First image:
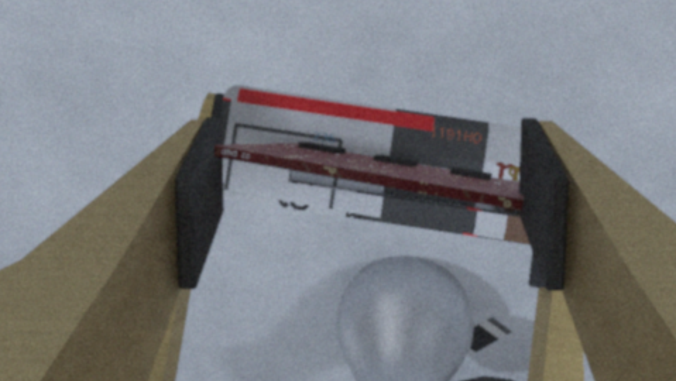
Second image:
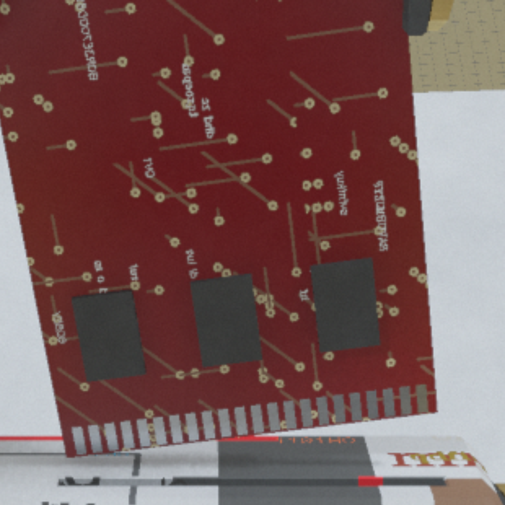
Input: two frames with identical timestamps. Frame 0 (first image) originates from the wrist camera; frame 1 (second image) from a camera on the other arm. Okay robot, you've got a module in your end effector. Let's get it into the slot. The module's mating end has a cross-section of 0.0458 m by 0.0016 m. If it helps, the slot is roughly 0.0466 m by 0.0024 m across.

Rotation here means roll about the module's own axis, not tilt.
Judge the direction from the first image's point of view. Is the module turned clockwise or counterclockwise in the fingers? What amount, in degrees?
Clockwise, 9 degrees
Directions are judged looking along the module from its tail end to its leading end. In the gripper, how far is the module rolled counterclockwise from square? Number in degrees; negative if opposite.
-9
